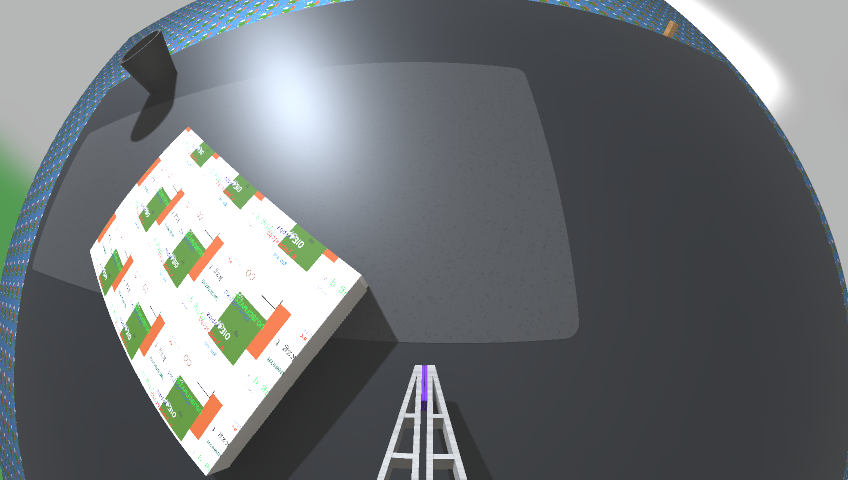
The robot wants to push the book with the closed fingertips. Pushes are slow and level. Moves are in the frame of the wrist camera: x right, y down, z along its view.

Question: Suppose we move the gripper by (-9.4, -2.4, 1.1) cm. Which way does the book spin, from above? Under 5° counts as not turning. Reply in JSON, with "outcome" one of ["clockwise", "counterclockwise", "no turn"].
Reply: {"outcome": "no turn"}

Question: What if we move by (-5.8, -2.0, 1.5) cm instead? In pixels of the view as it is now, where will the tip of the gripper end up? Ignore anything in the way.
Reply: (310, 315)
